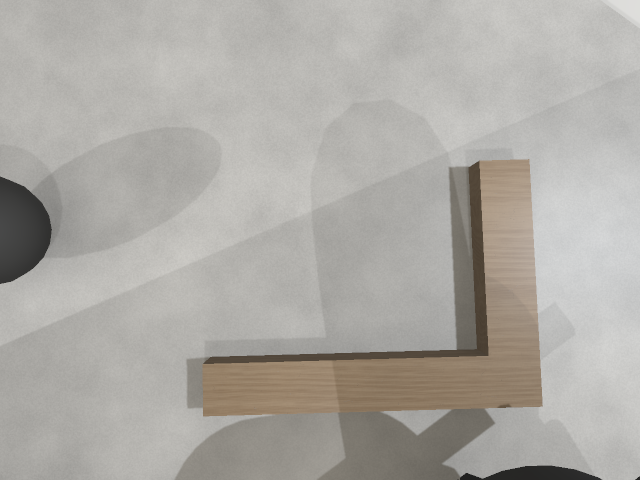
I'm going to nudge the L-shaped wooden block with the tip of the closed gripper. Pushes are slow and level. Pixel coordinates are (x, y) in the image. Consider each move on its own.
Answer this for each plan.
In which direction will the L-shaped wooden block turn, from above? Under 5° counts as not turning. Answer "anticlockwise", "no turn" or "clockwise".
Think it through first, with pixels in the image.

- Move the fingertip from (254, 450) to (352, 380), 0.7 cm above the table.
Center of mass: (419, 334)
The line of the push goes through the center of mass.
The fingertip meets that side 57° from head-on, so it slides along it, and the force ends up left of the center of mass.
That turns it clockwise.
Answer: clockwise

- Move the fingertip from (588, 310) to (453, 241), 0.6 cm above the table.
Center of mass: (419, 334)
Looking along the push, its line passes 4.4 cm right of the center of mass.
Pushing on the right turns it counterclockwise.
Answer: anticlockwise

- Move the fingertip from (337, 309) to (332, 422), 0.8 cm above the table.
Center of mass: (419, 334)
Looking along the push, its line passes 3.7 cm right of the center of mass.
Pushing on the right turns it counterclockwise.
Answer: anticlockwise

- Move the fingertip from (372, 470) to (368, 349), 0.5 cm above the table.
Center of mass: (419, 334)
Looking along the push, its line passes 2.3 cm left of the center of mass.
Pushing on the left turns it clockwise.
Answer: clockwise

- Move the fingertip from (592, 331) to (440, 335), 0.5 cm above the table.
Center of mass: (419, 334)
Looking along the push, its line passes 0.1 cm left of the center of mass.
That leaves almost no lever to turn it.
Answer: no turn

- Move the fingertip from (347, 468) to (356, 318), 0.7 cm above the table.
Center of mass: (419, 334)
Looking along the push, its line passes 2.8 cm left of the center of mass.
Pushing on the left turns it clockwise.
Answer: clockwise
